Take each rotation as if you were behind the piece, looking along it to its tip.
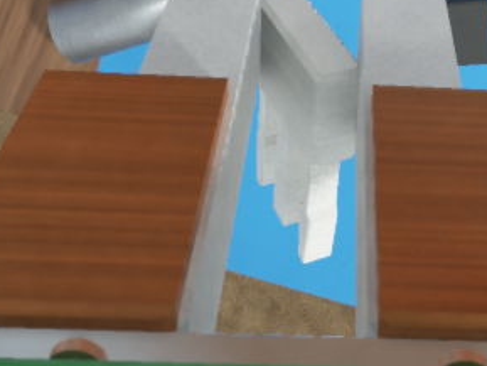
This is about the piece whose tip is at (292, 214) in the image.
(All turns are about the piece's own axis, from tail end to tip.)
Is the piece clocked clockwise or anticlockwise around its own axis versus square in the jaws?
Anticlockwise
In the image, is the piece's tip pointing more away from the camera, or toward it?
Away
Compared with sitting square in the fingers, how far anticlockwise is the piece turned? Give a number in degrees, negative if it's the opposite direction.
26
